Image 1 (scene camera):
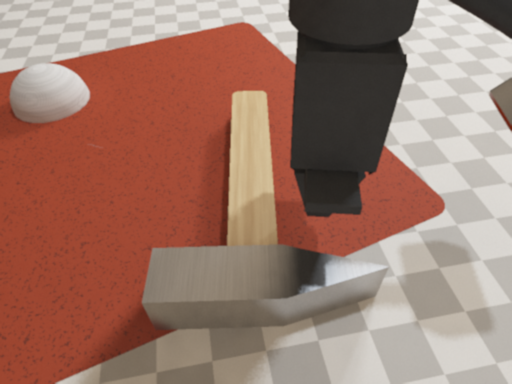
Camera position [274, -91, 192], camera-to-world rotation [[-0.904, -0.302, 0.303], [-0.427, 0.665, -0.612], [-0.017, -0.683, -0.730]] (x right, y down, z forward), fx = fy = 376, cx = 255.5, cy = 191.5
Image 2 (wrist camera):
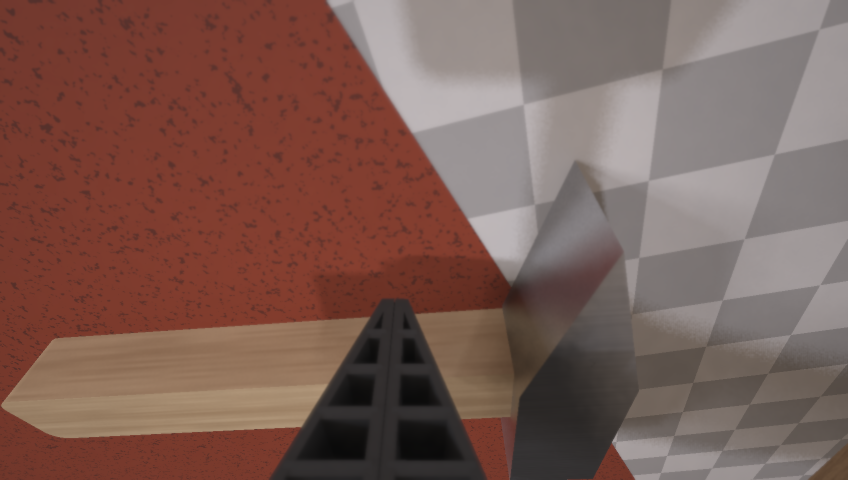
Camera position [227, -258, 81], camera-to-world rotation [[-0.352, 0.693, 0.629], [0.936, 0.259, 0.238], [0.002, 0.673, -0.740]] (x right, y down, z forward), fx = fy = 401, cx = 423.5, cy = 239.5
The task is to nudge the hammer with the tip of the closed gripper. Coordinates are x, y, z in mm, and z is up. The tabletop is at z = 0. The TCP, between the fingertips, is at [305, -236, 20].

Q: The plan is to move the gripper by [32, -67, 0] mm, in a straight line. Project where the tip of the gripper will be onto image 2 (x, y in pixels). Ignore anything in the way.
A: [111, 331]

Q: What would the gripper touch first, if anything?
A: Nothing

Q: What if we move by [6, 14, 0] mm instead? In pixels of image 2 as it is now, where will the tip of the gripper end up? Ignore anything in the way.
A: [437, 339]

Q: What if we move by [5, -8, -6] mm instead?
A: [360, 300]
